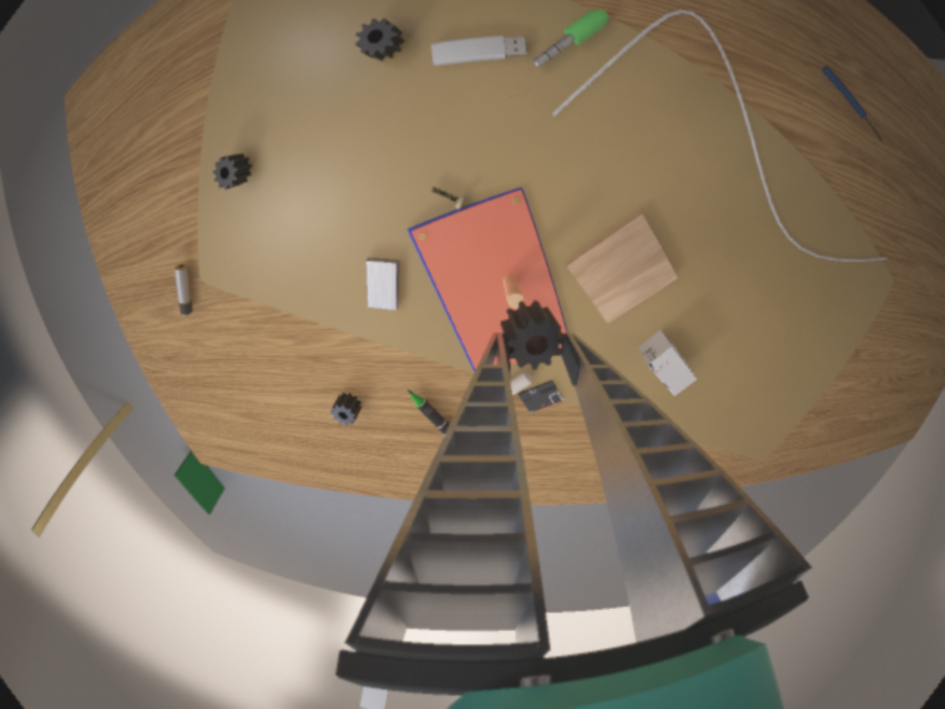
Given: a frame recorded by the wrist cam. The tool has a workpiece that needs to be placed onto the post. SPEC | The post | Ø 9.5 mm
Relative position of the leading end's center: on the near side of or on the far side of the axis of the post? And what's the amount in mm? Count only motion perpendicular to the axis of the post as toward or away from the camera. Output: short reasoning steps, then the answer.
Leading end at (526, 324), post at (515, 301)
Gap along the axis ≈ 45.3 mm
Pushed straight on, it lands at (516, 288)
Its miss has a component of 12.2 px to the near side
Scale that way ≈ 1.58 px/mm
Offset = 12.2 / 1.58 = 7.7 mm
=> 7.7 mm to the near side

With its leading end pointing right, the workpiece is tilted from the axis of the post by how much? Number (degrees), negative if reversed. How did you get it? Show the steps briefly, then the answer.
Leading end at (526, 324)
10 mm back along its center line: (532, 335)
If it were straight, that would be at (529, 335)
The difference has a component of 2.2 px right
At about 2.27 px/mm, that's 2.2 / 2.27 = 1.0 mm
Its tail end leans asin(1.0 / 10) = 6° that way, so its leading end points left
=> -6

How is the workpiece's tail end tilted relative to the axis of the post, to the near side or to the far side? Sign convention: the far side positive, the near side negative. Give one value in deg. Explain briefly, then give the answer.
If it were straight, the workpiece would be seen about 29° from end-on
It's seen about 31° from end-on
Its tail end leans 31 - 29 = 2° to the far side, so its leading end points to the near side
=> +2

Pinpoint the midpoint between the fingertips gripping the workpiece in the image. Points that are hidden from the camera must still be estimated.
(533, 342)

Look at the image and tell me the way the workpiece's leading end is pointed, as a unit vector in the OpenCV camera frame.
[-0.10, -0.54, 0.84]
